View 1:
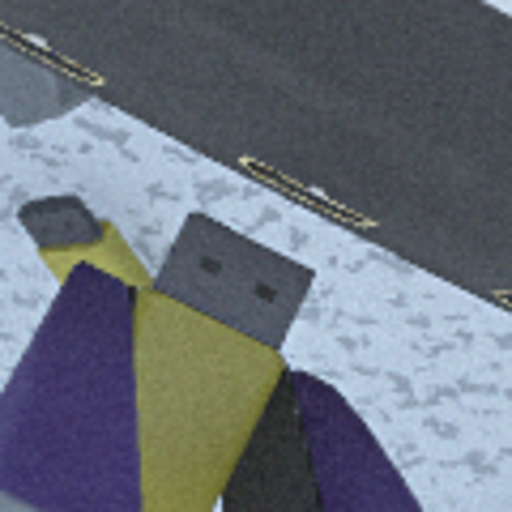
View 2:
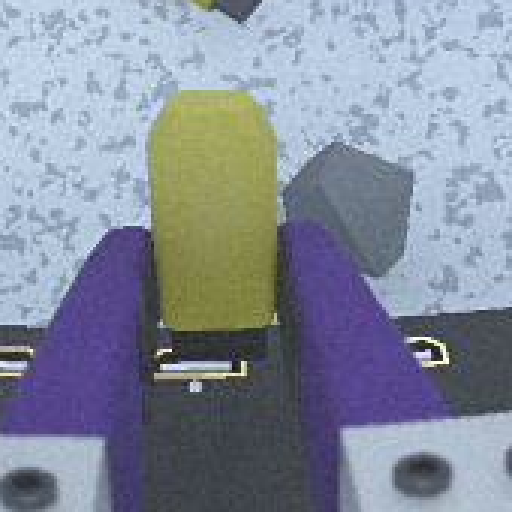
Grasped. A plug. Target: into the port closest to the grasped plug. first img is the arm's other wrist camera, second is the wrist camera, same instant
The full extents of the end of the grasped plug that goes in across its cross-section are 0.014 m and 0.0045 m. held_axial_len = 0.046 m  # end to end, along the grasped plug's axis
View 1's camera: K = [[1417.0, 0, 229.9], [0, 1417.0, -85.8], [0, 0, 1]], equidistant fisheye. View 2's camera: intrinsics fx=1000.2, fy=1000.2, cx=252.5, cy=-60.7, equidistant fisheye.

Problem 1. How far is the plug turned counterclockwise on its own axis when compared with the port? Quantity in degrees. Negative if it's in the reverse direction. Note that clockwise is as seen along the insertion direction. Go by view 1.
0.7

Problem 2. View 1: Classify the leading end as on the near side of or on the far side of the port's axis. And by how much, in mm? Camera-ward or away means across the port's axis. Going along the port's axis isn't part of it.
5.6 mm to the near side

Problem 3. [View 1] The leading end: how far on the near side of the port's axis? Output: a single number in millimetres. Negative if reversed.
5.6
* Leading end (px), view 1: [251, 241]
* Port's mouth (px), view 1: [304, 193]
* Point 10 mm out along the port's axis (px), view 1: [263, 277]
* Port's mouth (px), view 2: [195, 363]
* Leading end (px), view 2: [219, 352]
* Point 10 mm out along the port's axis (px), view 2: [192, 321]
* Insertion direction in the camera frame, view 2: [0.01, 0.91, 0.42]
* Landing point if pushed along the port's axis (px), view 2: [220, 385]
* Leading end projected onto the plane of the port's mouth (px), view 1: [284, 172]

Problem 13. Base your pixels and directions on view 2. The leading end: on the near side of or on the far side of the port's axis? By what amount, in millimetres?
5.0 mm to the near side

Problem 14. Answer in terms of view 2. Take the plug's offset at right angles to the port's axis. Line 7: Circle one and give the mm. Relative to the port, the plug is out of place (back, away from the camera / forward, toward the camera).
Forward, toward the camera, 5.0 mm

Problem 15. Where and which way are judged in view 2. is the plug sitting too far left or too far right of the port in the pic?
too far right
